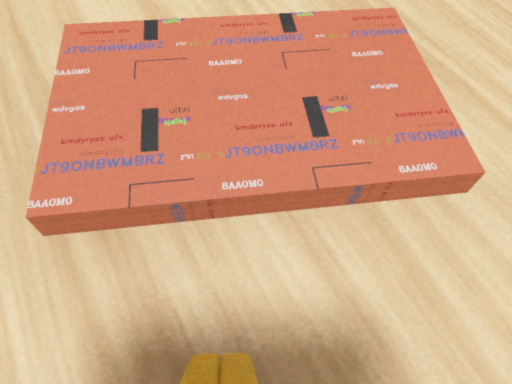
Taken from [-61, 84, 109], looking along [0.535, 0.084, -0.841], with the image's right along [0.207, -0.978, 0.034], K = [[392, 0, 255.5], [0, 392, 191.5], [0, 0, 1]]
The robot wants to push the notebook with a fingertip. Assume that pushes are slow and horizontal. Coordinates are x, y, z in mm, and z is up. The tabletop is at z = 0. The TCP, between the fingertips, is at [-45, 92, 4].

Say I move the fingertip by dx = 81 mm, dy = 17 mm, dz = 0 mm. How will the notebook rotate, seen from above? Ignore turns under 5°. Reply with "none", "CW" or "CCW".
CW

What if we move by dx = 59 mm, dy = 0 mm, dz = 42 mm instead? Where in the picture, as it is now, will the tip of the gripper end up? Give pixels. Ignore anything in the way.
[277, 69]
